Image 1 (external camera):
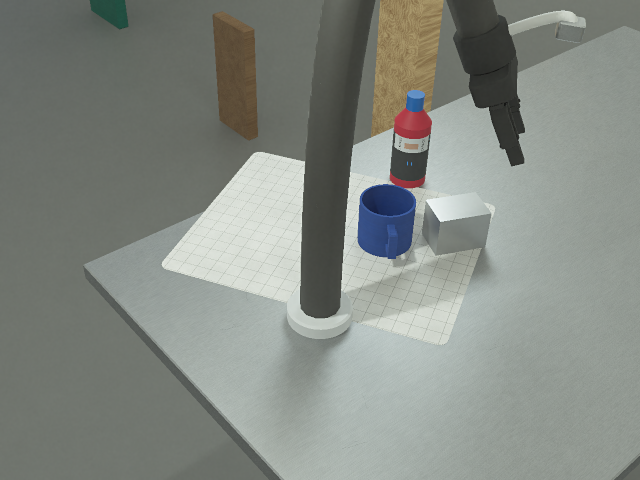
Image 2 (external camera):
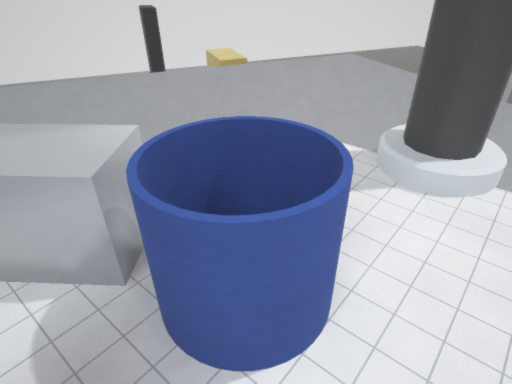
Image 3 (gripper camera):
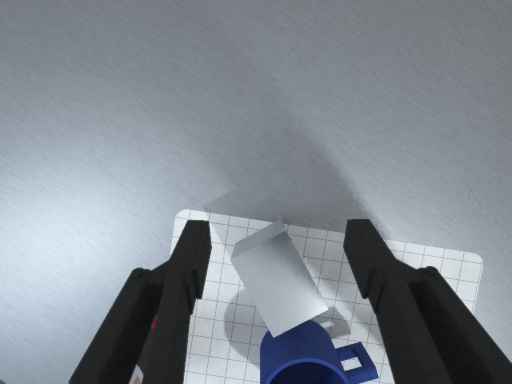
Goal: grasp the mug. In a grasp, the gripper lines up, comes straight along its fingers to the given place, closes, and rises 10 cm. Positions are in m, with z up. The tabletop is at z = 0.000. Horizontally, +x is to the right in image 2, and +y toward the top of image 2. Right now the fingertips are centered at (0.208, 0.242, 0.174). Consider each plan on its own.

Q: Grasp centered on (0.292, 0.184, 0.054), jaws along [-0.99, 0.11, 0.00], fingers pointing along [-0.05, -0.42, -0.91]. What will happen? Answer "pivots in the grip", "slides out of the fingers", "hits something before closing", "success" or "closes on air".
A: hits something before closing

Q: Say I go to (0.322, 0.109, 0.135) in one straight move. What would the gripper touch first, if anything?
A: Nothing

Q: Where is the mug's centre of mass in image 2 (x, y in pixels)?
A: (247, 234)

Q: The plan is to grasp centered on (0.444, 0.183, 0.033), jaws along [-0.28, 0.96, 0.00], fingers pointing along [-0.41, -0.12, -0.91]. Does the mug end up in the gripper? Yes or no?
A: No

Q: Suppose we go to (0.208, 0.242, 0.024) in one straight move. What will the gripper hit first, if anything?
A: Nothing

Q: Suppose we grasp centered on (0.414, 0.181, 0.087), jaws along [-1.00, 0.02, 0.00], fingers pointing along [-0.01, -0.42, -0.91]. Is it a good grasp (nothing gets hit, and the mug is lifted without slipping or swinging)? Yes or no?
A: No
